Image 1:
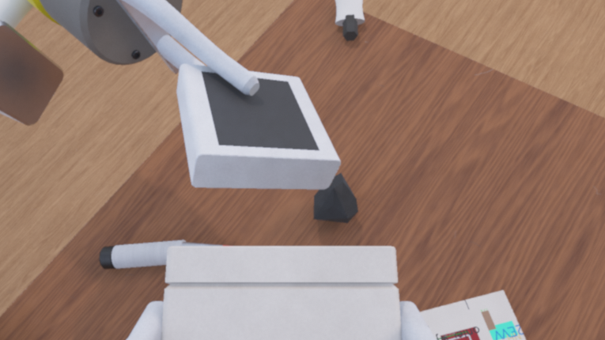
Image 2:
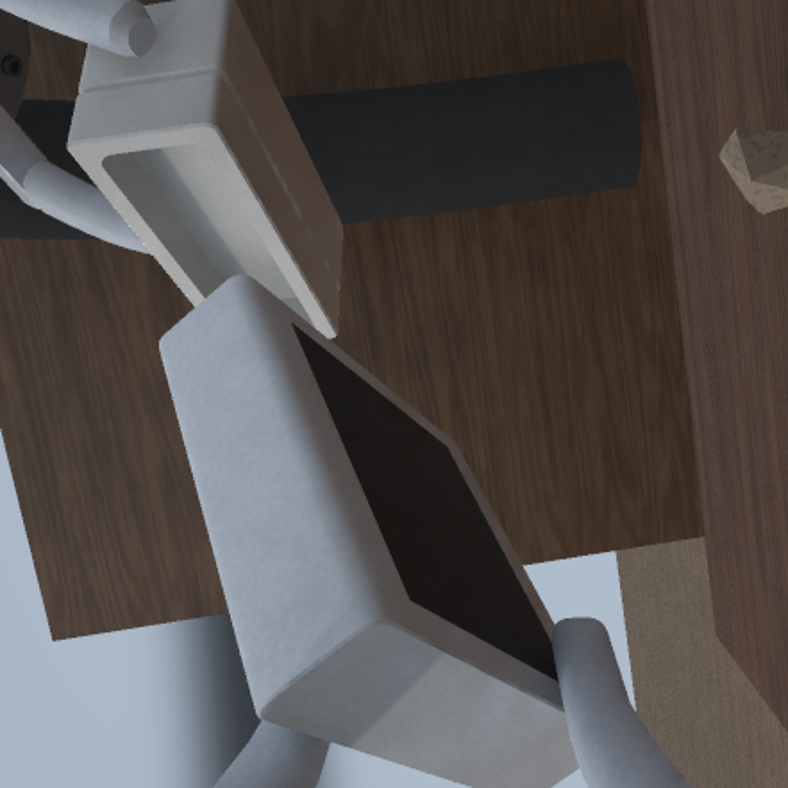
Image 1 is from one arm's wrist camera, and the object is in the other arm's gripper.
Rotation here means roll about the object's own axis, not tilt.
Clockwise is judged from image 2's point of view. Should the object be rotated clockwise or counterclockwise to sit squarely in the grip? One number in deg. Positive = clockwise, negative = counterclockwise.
+34
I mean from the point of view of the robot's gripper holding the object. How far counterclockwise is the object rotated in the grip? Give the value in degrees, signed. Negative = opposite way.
+34
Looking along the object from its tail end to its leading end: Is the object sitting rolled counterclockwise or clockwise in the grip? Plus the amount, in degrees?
Counterclockwise, 34 degrees
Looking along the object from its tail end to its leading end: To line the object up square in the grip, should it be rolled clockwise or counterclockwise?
Clockwise
